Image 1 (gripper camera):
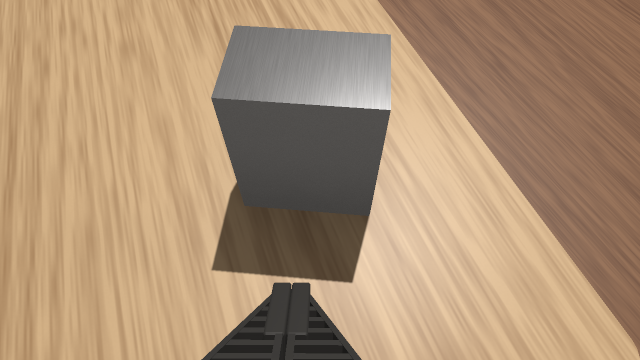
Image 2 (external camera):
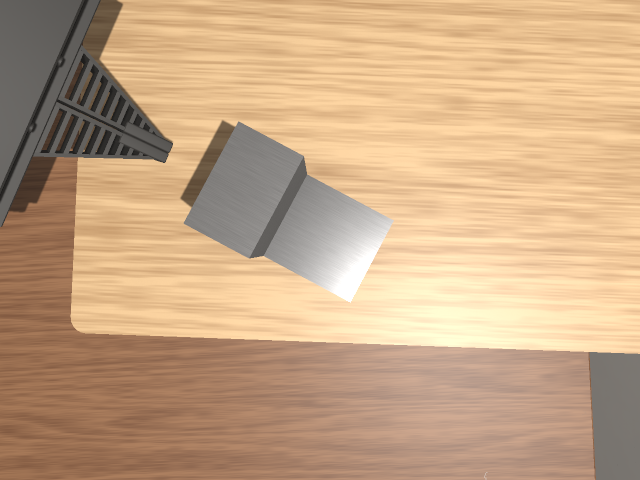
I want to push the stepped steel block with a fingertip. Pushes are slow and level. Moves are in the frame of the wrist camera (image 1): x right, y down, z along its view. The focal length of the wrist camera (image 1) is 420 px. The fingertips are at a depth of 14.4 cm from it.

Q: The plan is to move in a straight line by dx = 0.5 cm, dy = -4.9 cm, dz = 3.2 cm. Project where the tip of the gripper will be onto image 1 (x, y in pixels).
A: (309, 168)

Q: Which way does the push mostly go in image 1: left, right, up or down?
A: up

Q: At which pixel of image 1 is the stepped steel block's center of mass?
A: (312, 116)

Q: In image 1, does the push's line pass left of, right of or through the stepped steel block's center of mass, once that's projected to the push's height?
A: Through it

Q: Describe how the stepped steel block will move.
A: It slides along with almost no turn.
